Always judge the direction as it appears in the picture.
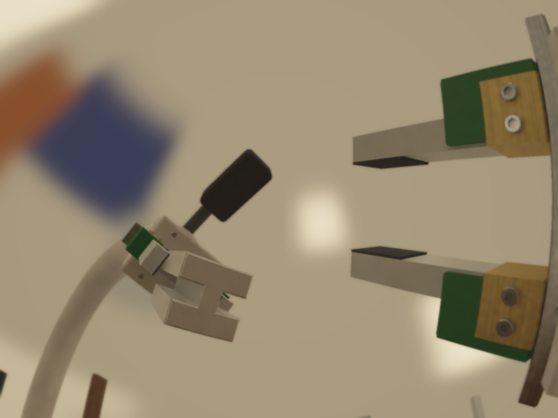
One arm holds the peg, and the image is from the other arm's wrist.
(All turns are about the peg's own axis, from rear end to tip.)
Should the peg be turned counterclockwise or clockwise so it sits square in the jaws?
Clockwise
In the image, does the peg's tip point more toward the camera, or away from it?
Toward
